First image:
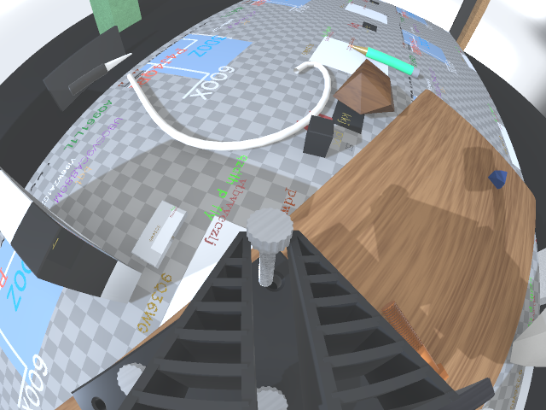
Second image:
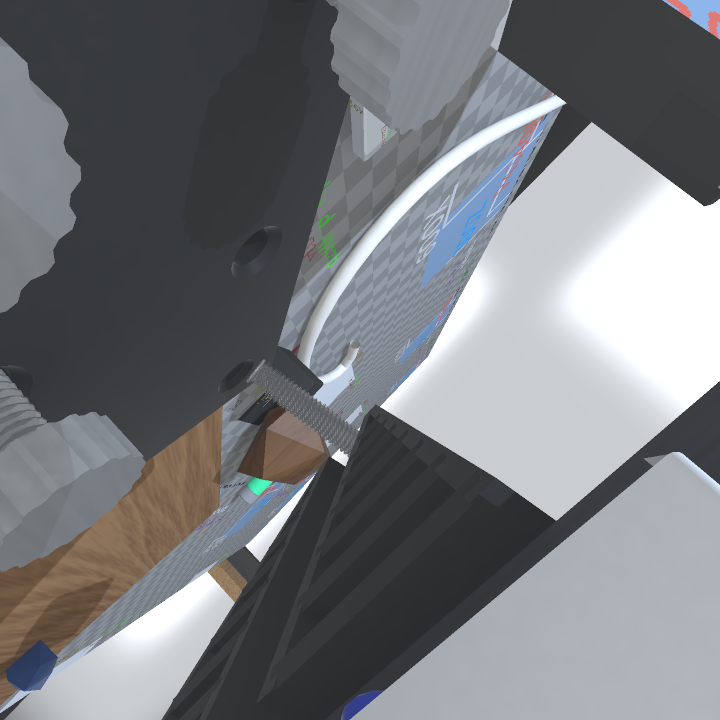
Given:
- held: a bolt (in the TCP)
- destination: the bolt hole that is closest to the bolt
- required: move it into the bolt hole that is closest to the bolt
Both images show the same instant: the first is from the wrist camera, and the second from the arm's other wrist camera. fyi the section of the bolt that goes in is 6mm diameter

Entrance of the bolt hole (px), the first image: [274, 281]
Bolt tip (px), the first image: [265, 280]
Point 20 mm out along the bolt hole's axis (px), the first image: [279, 272]
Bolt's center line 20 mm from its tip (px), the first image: [267, 254]
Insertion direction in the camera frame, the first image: [-0.08, 0.46, 0.89]
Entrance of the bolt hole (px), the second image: [236, 376]
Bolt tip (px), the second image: [254, 370]
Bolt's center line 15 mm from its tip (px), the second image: [314, 414]
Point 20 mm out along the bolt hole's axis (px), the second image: [305, 445]
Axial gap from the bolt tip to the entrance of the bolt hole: 2.4 mm
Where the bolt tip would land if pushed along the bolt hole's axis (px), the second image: [246, 362]
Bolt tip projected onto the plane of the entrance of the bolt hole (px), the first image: [265, 281]

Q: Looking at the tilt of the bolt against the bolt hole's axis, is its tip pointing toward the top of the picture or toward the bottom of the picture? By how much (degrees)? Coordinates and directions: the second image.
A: 8 degrees down

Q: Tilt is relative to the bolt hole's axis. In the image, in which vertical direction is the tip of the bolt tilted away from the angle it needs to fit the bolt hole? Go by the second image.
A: Down

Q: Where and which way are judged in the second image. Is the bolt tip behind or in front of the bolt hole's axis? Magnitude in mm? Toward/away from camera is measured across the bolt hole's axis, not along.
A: 1.9 mm in front

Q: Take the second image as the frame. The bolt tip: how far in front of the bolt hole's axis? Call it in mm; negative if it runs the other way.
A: 1.9

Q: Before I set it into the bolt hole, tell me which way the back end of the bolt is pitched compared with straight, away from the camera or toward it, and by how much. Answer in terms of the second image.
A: Away from the camera by 17°

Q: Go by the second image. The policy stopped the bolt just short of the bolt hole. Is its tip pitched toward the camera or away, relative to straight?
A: Its tip is pitched toward the camera.

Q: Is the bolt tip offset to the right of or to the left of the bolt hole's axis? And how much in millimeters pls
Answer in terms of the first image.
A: 4.0 mm left
